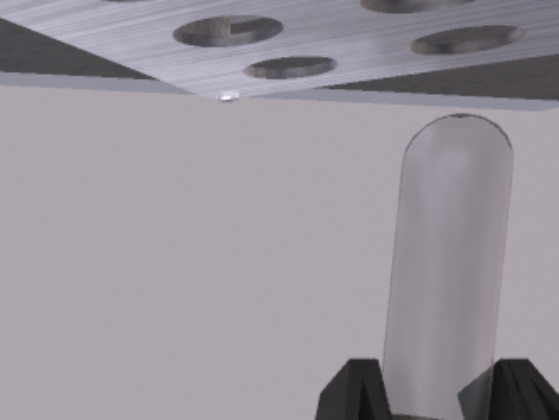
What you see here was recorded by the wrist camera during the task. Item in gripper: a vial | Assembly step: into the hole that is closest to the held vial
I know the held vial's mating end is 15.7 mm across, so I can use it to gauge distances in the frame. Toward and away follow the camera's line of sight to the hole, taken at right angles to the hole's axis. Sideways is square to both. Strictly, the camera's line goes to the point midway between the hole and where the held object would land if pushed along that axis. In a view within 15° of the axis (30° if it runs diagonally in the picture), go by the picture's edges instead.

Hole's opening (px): [464, 41]
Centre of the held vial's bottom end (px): [461, 115]
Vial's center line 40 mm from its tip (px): [436, 366]
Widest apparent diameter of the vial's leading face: 22 px
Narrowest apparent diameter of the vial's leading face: 5 px
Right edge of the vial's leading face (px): [472, 115]
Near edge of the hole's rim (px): [465, 27]
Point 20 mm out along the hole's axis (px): [461, 168]
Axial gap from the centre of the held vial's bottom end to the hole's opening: 11.6 mm
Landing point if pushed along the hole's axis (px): [463, 41]
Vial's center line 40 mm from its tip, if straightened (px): [454, 366]
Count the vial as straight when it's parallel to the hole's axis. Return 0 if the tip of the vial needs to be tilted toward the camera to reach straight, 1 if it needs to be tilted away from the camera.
0
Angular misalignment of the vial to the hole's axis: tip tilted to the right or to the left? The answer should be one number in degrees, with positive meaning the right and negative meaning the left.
+4
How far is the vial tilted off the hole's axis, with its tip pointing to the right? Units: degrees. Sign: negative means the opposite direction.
+4
